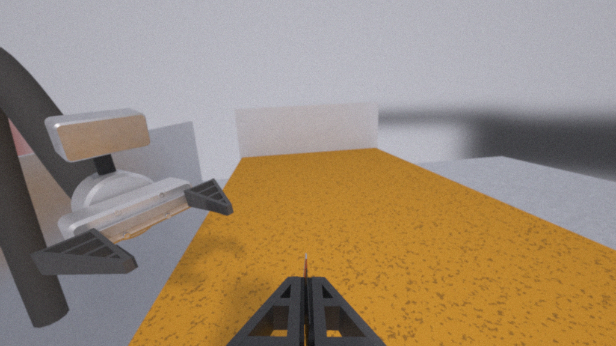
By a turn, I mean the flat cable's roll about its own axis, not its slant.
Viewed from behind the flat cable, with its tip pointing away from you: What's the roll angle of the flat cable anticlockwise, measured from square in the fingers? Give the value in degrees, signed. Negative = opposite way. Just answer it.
-4.2

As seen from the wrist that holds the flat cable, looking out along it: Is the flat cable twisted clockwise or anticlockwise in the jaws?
Clockwise
